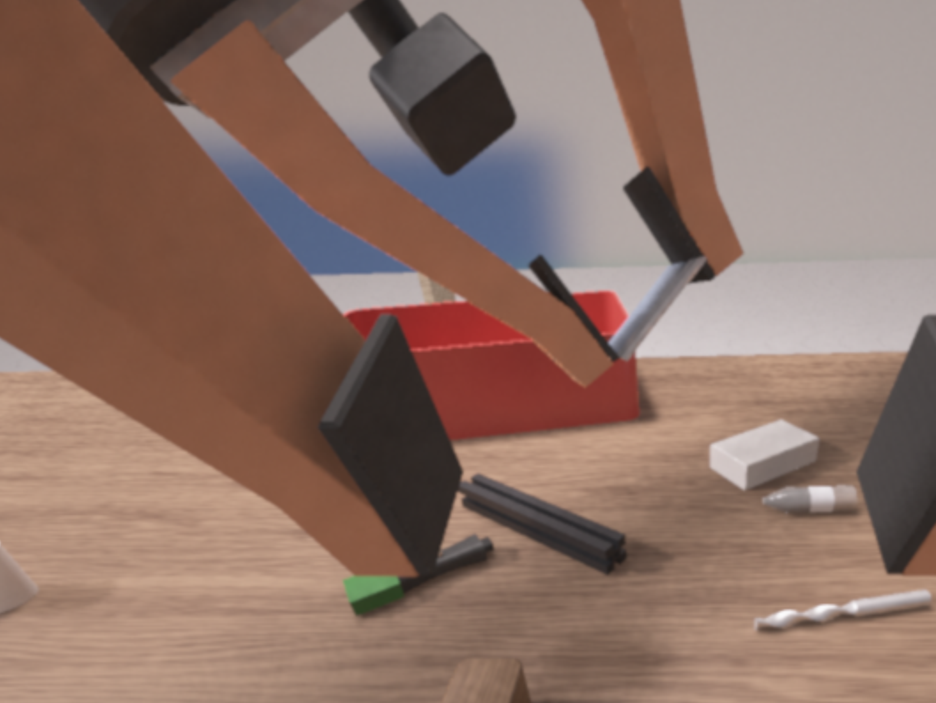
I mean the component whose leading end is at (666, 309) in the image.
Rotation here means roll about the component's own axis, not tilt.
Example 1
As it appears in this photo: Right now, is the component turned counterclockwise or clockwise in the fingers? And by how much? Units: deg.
12.1 degrees counterclockwise

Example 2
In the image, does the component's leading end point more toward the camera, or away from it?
toward

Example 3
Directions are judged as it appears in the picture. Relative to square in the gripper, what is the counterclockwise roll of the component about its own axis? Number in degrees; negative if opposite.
12.1

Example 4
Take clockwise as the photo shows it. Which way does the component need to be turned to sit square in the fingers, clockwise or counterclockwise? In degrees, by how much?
12.1 degrees clockwise

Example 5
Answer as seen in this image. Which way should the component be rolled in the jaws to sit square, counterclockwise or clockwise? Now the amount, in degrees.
12.1 degrees clockwise
